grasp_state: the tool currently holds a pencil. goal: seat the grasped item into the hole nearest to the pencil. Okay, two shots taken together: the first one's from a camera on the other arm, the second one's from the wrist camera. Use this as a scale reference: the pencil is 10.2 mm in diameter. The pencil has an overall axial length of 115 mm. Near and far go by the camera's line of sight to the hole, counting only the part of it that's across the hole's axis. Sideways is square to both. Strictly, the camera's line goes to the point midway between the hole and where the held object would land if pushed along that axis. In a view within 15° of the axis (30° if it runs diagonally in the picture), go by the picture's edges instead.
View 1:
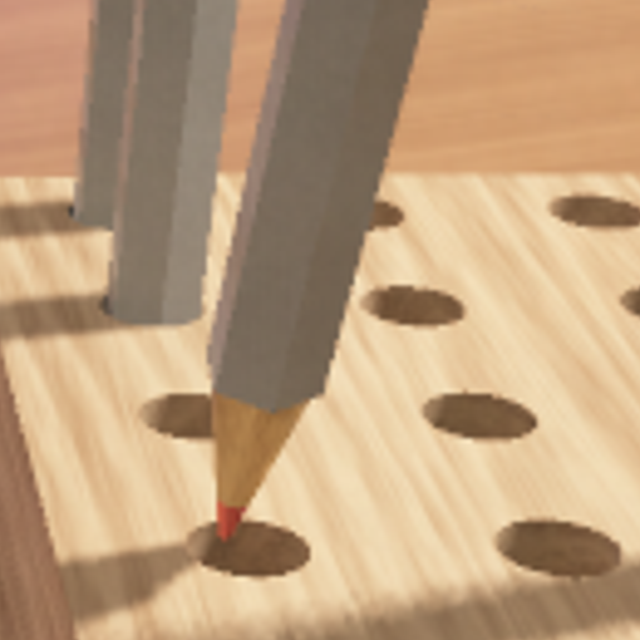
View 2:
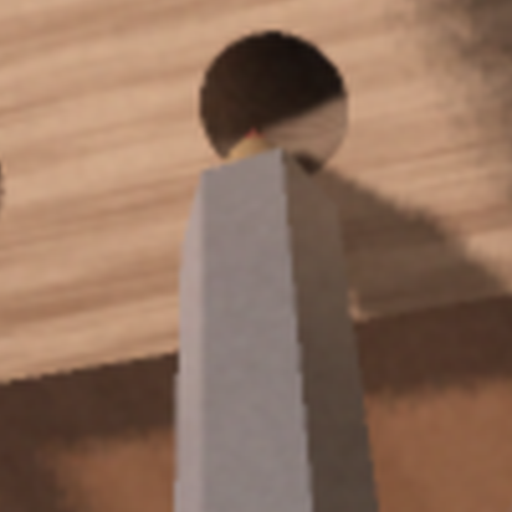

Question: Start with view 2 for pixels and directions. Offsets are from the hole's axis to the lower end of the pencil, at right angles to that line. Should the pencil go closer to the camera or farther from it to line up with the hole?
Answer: Closer
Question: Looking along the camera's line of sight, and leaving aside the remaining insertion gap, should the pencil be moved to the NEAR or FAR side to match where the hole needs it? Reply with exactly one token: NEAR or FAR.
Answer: NEAR
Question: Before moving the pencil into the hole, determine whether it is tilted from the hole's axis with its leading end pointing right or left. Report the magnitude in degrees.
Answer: 9 deg left
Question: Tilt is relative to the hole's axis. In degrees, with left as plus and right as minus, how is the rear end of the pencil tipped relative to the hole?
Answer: -9°
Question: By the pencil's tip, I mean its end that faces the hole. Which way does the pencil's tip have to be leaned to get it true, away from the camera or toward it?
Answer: Toward
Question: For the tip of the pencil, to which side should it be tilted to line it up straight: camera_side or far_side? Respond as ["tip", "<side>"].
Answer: ["tip", "camera_side"]
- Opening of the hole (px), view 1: (247, 548)
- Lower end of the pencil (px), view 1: (224, 535)
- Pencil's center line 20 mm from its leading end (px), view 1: (271, 345)
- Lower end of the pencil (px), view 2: (253, 138)
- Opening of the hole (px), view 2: (273, 108)
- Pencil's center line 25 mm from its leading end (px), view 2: (260, 272)
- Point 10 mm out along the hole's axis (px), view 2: (243, 169)
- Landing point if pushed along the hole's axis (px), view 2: (254, 137)
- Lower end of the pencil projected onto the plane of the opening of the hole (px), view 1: (224, 537)
